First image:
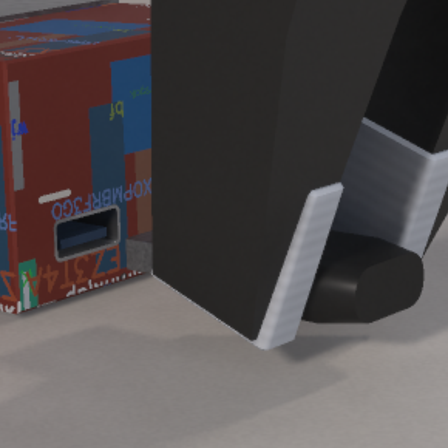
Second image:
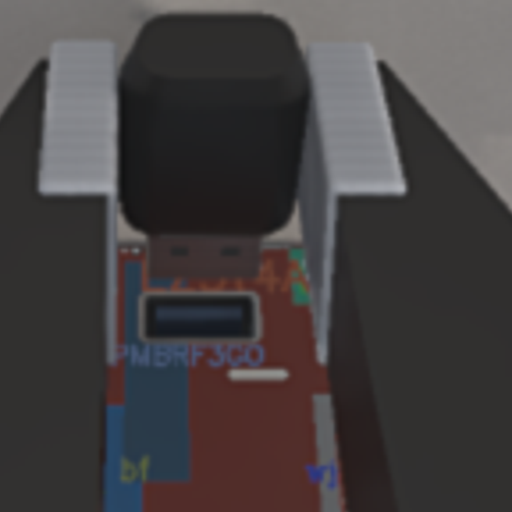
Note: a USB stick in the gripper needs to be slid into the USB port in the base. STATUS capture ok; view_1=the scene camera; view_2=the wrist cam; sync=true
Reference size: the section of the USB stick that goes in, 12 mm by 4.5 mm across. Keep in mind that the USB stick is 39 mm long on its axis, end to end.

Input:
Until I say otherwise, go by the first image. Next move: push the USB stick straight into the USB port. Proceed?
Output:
Yes. It's lined up and straight, so push it straight in.
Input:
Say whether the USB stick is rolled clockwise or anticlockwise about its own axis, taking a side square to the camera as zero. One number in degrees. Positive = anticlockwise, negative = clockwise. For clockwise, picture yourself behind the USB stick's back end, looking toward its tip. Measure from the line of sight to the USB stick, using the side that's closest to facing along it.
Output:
19
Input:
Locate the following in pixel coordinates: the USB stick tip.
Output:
[154, 244]
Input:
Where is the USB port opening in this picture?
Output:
[87, 232]
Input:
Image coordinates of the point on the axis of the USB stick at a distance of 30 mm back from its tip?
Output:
[331, 276]
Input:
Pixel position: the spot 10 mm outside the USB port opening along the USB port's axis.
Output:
[139, 242]
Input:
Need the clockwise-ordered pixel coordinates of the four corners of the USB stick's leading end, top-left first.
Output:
[124, 237], [182, 220], [183, 251], [125, 269]
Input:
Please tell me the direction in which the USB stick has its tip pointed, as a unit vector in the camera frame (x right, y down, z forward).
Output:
[-0.67, -0.12, 0.73]
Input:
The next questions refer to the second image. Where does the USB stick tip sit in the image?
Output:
[202, 259]
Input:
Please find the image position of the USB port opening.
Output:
[199, 317]
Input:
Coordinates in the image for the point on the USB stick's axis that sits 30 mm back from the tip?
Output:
[213, 99]
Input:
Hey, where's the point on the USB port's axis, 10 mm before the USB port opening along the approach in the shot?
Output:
[202, 273]
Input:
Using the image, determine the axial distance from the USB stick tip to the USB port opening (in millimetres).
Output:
12.7 mm
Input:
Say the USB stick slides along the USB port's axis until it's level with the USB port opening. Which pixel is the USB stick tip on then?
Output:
[198, 316]
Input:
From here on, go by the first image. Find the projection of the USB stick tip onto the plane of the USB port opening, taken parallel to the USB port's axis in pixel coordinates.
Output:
[88, 233]
